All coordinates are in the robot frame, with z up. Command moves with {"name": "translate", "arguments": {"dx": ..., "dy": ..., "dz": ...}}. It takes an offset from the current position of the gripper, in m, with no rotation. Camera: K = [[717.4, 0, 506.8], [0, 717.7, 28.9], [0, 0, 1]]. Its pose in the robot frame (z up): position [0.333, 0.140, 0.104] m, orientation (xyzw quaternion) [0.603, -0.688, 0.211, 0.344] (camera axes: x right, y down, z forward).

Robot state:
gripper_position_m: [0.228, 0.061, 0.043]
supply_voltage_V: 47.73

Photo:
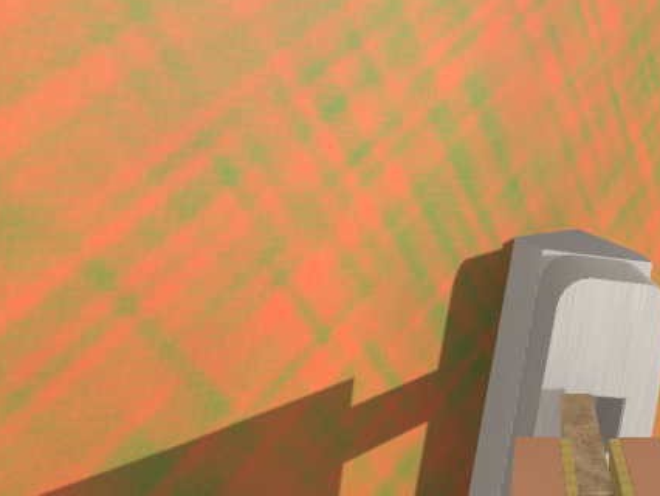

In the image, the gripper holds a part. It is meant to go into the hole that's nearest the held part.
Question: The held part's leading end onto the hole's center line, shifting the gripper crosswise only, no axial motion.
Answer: {"name": "translate", "arguments": {"dx": -0.004, "dy": -0.005, "dz": 0.004}}

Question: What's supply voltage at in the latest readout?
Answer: 47.73 V
